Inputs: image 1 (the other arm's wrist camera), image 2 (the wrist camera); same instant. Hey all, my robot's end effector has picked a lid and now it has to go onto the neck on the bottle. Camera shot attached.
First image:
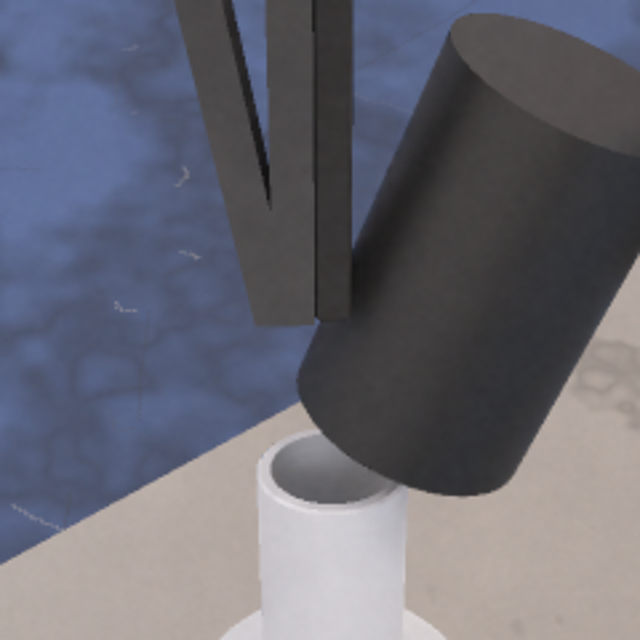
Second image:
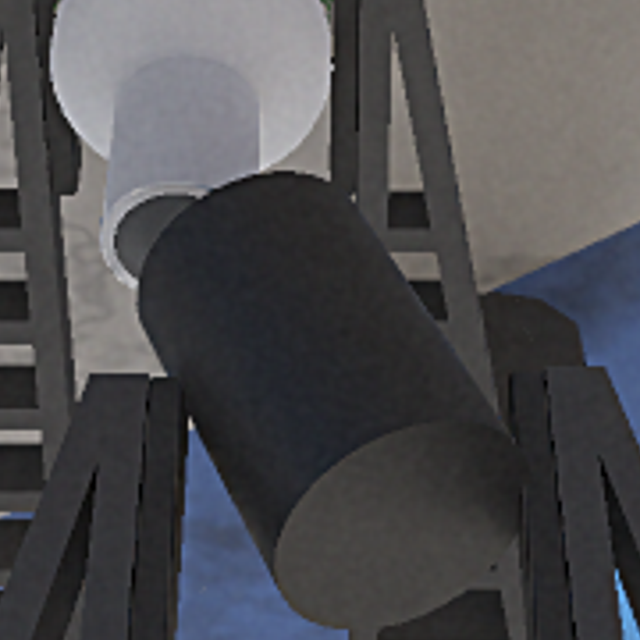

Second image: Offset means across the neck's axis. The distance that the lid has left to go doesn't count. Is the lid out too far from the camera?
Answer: No

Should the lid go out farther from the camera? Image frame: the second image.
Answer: Yes

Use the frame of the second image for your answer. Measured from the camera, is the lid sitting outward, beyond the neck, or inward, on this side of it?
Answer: Inward

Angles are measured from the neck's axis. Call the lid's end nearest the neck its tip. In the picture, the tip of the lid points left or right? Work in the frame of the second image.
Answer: left

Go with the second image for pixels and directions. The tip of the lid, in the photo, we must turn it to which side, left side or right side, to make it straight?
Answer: right

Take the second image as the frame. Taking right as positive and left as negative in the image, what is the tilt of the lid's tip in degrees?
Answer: -21.8°

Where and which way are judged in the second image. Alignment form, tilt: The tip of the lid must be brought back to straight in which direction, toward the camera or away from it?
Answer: The tip must be brought back 1.7° toward the camera.

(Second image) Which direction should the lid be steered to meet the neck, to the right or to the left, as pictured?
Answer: It should be steered to the left.
